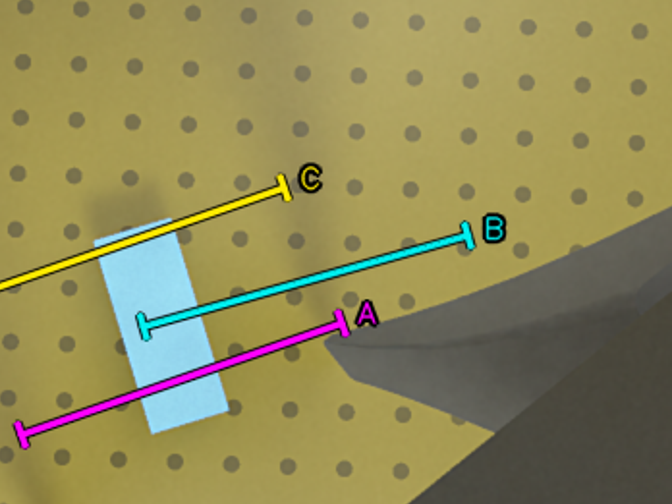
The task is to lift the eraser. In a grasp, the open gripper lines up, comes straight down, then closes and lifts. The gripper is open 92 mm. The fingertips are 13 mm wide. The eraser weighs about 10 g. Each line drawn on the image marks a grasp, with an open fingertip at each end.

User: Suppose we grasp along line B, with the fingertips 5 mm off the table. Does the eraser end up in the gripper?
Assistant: No.
